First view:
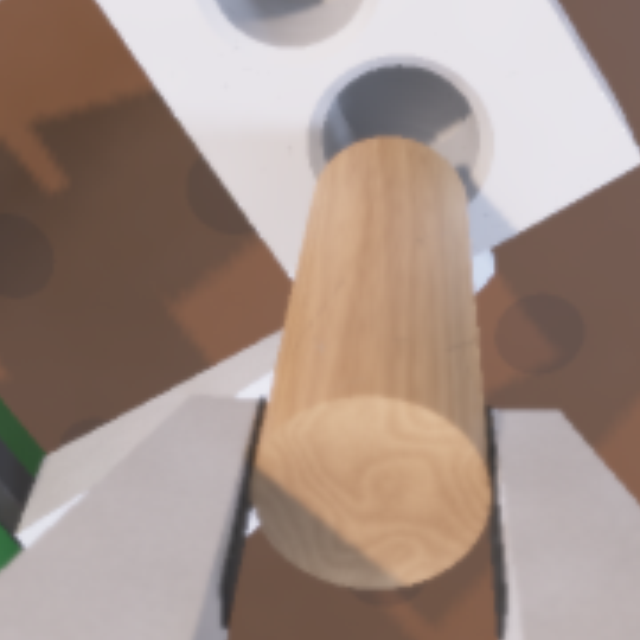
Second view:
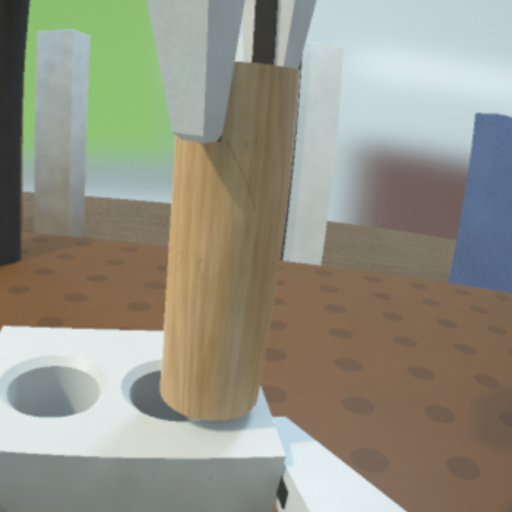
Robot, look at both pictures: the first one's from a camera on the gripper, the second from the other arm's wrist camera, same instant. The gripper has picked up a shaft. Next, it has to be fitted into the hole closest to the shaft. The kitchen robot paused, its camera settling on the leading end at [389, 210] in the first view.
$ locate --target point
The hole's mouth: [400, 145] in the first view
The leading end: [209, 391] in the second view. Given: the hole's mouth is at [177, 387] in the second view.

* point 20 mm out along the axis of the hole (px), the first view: [396, 198]
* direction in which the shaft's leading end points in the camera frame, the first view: [-0.03, -0.31, 0.95]
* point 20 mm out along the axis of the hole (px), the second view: [183, 311]
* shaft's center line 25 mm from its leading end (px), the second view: [220, 288]
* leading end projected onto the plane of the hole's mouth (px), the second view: [207, 402]
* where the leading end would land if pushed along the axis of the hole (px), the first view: [390, 202]
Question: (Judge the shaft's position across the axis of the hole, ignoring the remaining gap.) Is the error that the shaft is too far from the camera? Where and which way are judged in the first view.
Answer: Yes
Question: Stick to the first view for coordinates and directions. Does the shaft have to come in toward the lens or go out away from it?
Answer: in
